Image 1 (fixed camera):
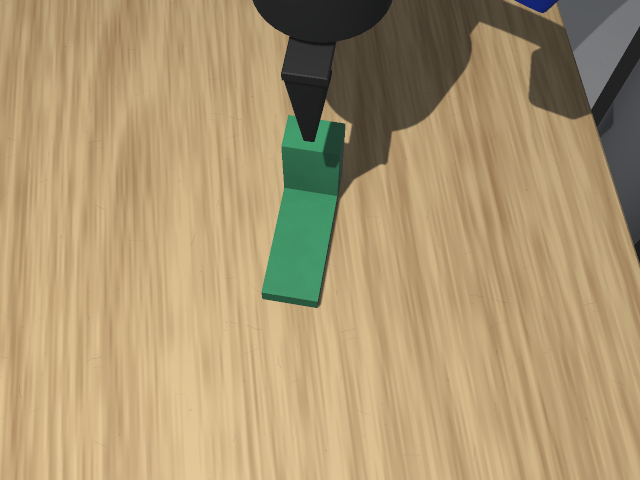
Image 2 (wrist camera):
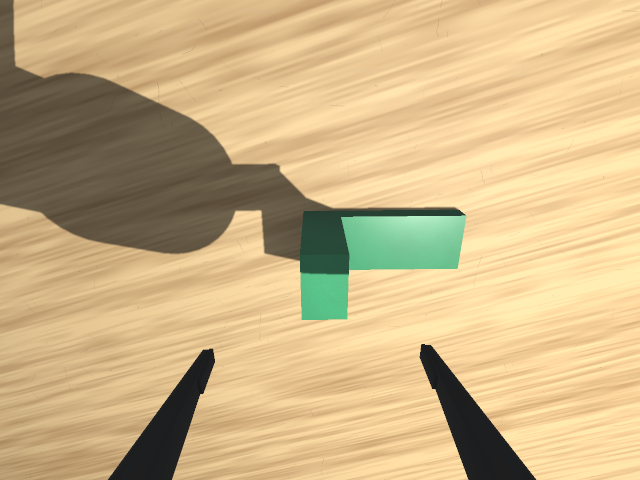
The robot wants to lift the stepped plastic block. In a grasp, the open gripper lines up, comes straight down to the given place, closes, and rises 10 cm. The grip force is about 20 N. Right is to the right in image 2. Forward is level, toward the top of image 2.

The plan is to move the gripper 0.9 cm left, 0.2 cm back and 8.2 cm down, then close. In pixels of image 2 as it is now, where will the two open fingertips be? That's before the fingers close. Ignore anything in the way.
(238, 254) and (362, 252)

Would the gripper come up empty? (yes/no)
no

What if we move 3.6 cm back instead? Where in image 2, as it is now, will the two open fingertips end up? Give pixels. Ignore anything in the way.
(225, 431) and (409, 427)
